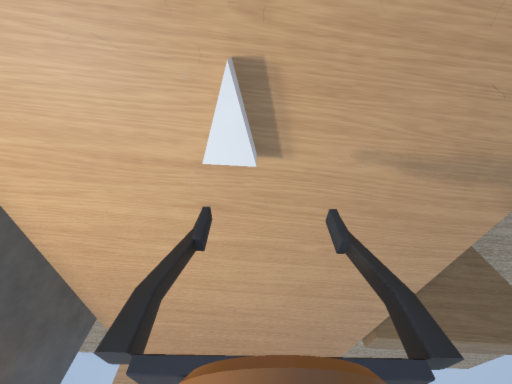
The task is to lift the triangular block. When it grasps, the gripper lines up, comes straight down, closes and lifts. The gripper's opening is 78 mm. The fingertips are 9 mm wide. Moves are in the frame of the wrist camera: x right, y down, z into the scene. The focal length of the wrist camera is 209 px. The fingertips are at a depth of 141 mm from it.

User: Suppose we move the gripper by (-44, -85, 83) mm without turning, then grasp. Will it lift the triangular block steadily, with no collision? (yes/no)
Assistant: yes
